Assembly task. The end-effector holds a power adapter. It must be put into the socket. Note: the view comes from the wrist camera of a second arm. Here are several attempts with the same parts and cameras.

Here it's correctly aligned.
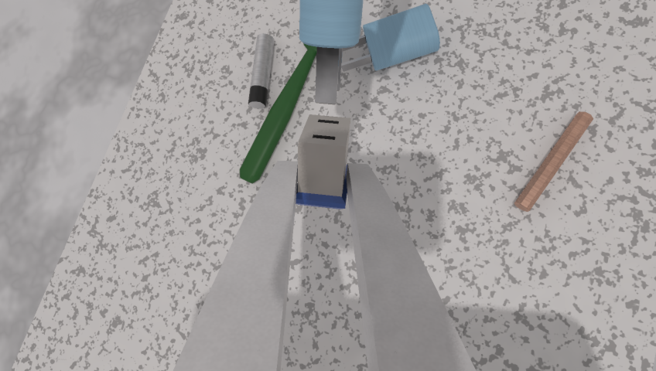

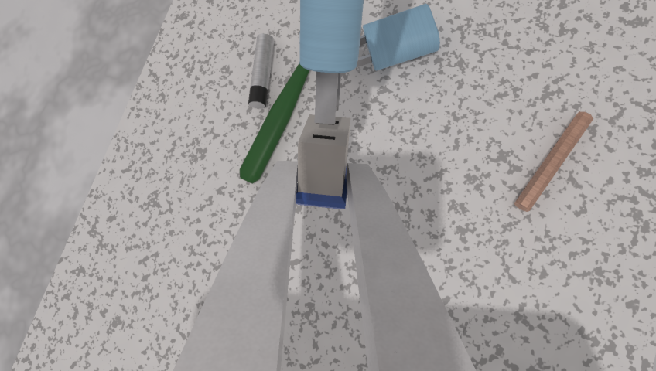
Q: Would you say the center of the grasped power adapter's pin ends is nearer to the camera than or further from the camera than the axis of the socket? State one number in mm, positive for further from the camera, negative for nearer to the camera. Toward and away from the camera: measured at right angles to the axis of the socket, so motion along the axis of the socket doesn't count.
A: 0.0
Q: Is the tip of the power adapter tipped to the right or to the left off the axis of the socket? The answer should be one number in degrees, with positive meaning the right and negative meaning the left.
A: 0

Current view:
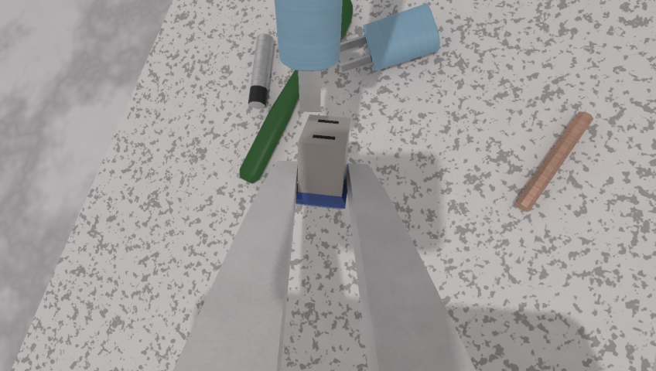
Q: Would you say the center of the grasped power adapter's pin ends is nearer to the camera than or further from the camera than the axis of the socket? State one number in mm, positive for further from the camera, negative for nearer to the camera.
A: +0.3
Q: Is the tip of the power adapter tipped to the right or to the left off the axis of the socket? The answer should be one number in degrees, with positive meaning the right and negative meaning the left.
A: +2

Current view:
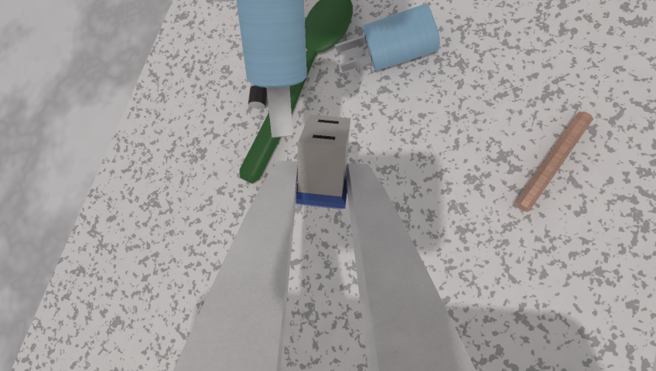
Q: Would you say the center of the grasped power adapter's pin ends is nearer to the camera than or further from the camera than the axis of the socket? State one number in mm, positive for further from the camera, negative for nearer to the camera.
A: -4.8
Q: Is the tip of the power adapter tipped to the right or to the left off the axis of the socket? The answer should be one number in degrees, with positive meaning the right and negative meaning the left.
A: +3

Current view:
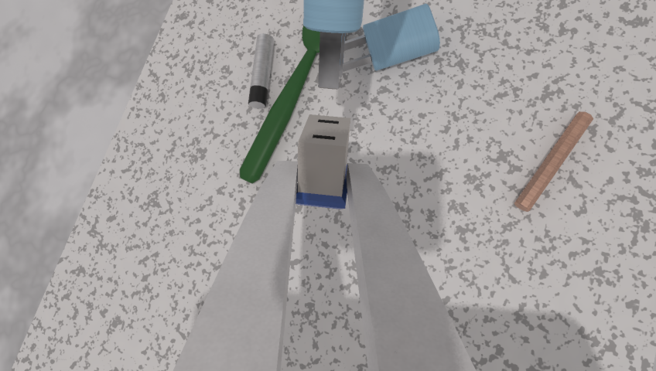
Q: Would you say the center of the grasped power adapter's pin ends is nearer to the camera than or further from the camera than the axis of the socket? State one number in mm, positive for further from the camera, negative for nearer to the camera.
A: +6.3
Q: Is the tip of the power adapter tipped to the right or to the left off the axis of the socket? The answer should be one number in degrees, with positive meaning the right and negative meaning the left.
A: 0

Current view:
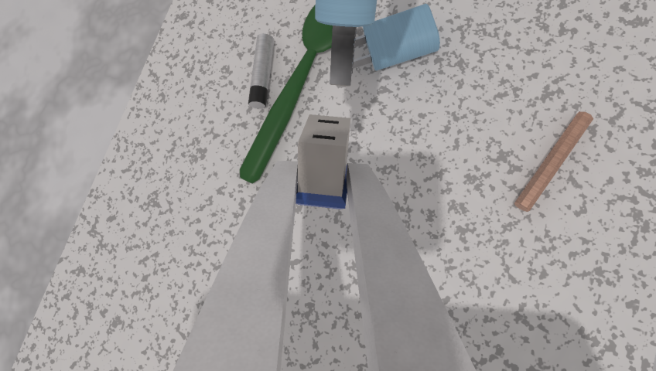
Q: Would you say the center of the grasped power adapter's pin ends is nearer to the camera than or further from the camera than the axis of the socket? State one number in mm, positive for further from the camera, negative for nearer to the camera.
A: +2.5
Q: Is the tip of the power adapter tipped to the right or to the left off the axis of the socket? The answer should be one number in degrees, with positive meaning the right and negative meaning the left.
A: 0

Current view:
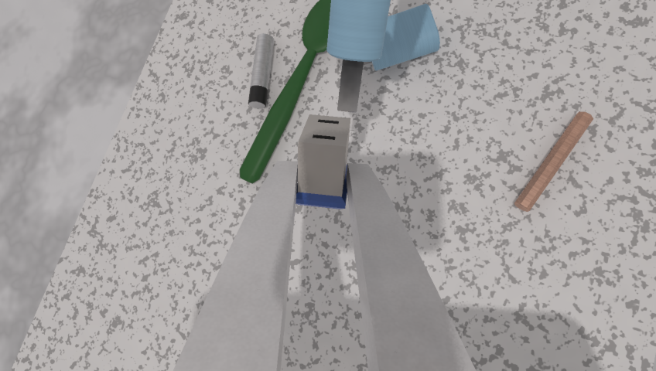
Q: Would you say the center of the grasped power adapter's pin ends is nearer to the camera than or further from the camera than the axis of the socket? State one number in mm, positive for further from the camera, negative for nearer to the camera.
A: +6.9
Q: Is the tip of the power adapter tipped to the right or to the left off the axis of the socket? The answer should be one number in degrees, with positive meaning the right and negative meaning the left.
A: -2

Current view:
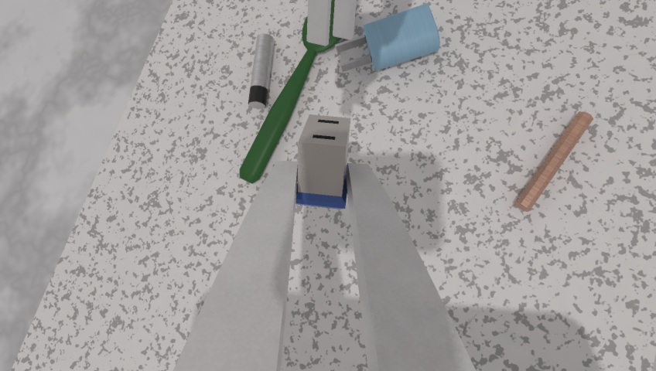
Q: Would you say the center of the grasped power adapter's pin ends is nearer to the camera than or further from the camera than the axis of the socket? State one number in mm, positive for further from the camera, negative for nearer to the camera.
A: -2.6
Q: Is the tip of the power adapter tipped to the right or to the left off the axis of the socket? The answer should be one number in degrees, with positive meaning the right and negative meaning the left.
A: -1
